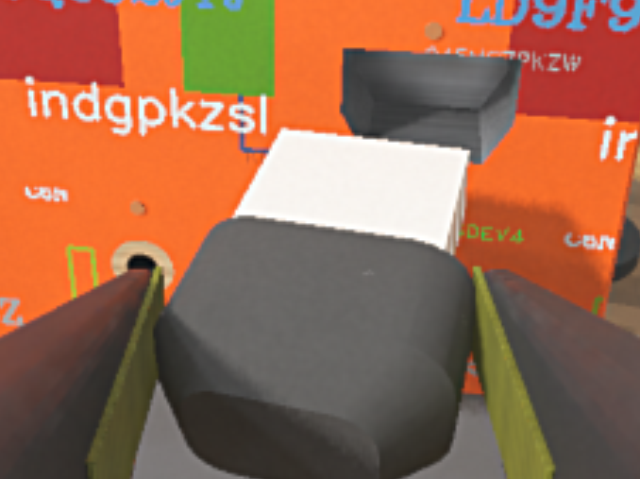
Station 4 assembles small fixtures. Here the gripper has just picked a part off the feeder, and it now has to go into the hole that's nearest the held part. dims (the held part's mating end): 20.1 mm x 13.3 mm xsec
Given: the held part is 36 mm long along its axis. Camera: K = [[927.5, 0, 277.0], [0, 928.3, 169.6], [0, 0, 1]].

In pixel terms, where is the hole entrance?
[426, 107]

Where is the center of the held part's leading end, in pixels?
[373, 189]

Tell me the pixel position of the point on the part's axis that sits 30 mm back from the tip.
[297, 392]

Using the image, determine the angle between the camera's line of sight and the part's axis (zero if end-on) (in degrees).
38°

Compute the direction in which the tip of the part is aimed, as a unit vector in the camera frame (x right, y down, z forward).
[0.30, -0.56, 0.77]

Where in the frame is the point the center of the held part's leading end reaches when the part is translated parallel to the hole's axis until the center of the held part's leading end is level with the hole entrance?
[382, 137]

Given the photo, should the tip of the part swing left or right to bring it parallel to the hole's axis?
left

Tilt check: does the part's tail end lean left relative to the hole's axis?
yes

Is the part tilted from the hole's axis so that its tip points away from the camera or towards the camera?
towards

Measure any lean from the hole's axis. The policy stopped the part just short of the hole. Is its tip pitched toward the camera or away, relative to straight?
Its tip is pitched toward the camera.

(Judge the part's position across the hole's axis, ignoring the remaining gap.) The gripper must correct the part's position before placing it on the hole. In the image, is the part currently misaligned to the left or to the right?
To the left

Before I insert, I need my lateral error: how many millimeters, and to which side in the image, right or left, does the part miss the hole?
4.9 mm, left

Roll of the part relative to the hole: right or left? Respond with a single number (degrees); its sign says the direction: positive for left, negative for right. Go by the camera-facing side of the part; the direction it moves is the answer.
2

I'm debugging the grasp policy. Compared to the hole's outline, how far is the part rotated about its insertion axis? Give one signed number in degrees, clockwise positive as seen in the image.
-2°

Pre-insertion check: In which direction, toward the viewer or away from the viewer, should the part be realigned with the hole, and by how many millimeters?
Toward the viewer, 4.5 mm

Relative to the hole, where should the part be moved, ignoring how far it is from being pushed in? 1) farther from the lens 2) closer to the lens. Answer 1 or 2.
2
